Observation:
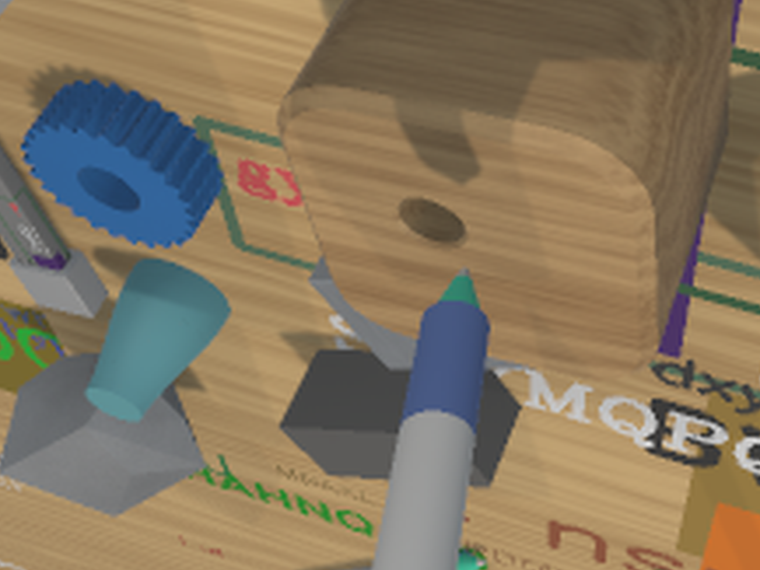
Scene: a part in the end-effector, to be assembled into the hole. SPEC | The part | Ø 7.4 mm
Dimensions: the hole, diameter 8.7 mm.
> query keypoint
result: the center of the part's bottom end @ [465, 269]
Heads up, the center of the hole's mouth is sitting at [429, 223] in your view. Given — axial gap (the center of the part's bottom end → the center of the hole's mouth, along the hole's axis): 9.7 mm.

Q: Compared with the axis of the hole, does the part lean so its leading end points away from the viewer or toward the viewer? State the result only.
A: away
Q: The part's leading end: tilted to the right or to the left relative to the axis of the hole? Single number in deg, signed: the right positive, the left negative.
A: -9
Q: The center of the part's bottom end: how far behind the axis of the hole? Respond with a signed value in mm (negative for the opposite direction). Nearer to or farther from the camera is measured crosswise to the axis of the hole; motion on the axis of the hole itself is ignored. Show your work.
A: Leading end at [465, 269], hole at [429, 223]
Gap along the axis ≈ 9.7 mm
Pushed straight in, it lands at [494, 204]
Its miss has a component of 45.3 px toward the viewer
Scale that way ≈ 4.58 px/mm
Offset = 45.3 / 4.58 = 9.9 mm
So: -9.9
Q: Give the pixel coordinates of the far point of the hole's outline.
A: [422, 240]
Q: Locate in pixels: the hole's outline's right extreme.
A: [462, 238]
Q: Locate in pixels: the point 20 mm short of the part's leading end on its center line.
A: [442, 401]
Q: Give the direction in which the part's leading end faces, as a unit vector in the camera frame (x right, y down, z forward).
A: [0.04, -0.64, 0.77]
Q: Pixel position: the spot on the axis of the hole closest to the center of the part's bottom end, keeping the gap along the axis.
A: [399, 286]
